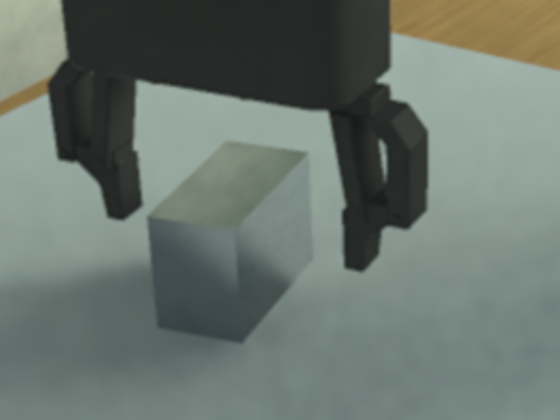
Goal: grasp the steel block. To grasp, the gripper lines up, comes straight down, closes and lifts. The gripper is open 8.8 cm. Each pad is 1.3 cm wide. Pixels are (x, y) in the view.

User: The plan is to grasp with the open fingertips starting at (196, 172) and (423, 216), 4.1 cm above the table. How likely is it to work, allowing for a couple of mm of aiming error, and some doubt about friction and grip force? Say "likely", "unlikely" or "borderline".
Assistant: borderline
